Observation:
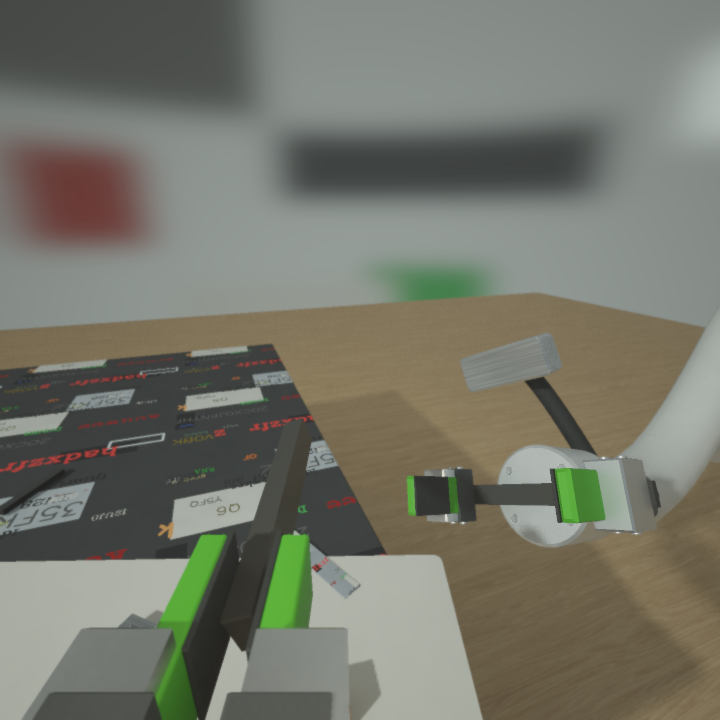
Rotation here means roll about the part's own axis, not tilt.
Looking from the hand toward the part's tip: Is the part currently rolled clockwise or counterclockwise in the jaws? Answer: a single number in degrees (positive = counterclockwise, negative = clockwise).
19
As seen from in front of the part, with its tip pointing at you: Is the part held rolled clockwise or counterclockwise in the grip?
Clockwise
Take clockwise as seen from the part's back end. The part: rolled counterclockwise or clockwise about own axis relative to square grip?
Counterclockwise
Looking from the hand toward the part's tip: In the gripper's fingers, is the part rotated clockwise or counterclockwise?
Counterclockwise
